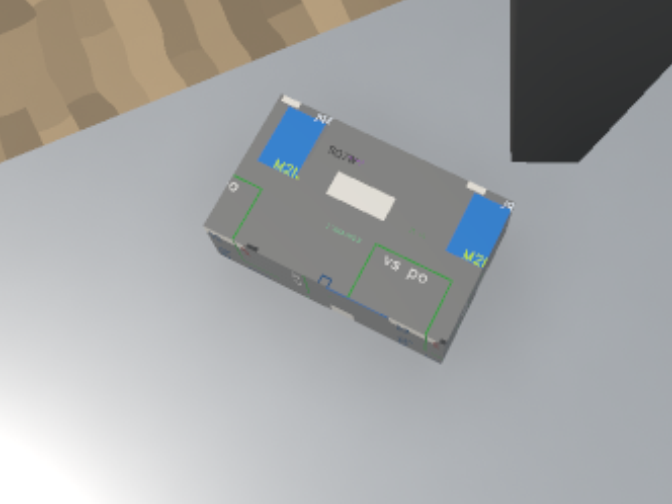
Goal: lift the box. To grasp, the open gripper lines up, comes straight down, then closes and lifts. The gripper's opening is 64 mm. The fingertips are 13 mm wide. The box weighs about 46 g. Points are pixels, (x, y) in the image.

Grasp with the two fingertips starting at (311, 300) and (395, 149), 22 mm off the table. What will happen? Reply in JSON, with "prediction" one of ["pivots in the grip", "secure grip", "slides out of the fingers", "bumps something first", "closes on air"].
{"prediction": "secure grip"}
